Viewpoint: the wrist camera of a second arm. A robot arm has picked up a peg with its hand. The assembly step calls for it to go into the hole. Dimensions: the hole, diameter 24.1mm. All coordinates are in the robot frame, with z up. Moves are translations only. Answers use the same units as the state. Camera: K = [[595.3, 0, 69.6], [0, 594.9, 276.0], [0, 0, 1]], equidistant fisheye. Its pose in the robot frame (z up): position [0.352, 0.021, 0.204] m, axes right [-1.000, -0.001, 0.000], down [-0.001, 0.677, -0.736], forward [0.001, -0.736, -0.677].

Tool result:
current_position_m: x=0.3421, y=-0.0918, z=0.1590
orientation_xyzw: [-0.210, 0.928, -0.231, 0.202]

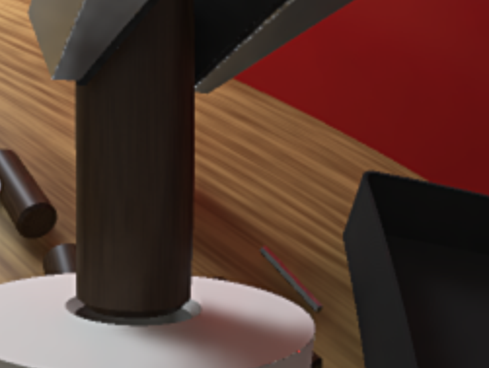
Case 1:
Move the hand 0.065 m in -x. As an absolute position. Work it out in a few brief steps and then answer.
Now at x=0.3421, y=-0.0918, z=0.1590
Move by x=-0.0650, y=0.0000, z=0.0000
x: 0.3421 - 0.0650 = 0.2771
y: -0.0918 + 0.0000 = -0.0918
z: 0.1590 + 0.0000 = 0.1590
So: x=0.2771, y=-0.0918, z=0.1590

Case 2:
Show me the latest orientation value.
[-0.210, 0.928, -0.231, 0.202]
